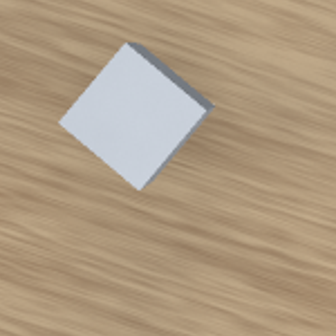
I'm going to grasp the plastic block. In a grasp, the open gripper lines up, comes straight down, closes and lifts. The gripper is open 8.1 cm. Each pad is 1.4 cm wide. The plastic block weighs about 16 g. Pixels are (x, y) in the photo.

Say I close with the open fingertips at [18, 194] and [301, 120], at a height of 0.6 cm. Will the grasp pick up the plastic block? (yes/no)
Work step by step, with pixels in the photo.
Way in: clear.
The fingers overlap it by 1.7 cm from their tips.
They meet a corner or a slope.
That's too steep for friction to hold.
Answer: no
